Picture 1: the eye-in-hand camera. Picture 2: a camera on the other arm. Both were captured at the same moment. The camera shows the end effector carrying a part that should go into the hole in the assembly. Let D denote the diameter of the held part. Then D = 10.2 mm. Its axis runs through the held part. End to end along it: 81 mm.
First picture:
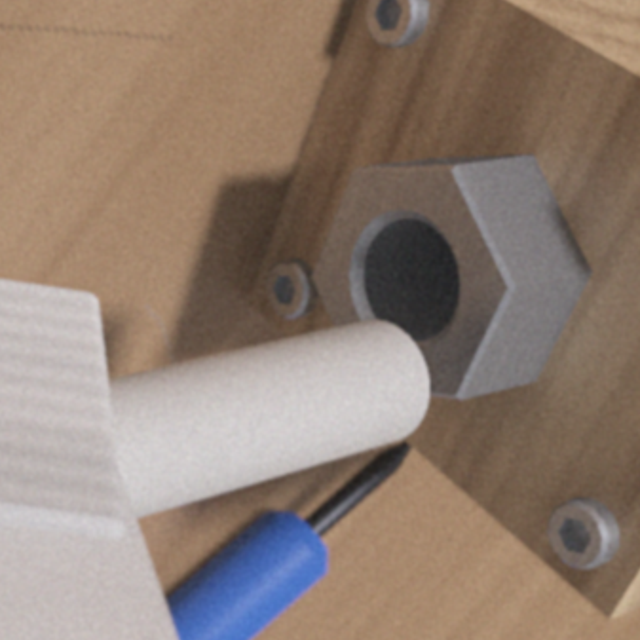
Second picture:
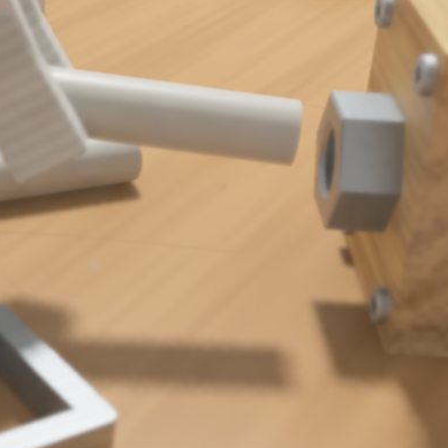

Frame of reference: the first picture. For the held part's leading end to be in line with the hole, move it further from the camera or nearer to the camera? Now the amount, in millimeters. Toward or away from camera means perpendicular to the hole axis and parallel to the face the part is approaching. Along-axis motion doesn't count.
1 mm further
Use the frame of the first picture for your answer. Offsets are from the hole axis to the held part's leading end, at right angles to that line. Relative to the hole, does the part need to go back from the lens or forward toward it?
Back from the lens, 1 mm.
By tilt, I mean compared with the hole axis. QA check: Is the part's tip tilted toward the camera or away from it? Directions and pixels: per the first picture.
The tip is tilted 4° away from the camera.
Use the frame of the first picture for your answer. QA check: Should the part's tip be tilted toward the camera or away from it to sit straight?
The tip should be tilted 4° toward the camera.
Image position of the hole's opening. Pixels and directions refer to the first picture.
(403,281)
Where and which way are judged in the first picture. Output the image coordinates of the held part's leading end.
(377,381)
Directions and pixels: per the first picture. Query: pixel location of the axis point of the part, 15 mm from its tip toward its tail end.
(251,414)
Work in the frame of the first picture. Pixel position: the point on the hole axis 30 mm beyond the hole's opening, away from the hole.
(125,333)
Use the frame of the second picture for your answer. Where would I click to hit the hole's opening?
(326,159)
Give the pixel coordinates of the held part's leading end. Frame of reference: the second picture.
(294,133)
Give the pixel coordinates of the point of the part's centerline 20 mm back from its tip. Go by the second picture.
(167,116)
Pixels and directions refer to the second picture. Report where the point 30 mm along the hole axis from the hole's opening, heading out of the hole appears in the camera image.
(141,149)
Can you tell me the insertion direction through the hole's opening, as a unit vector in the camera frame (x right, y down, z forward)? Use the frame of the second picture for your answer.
[1.00, 0.05, 0.06]
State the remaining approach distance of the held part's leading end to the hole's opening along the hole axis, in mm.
7 mm
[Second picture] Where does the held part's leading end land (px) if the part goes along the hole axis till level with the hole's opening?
(337,135)
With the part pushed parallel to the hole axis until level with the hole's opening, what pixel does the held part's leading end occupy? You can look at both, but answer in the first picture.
(433,368)
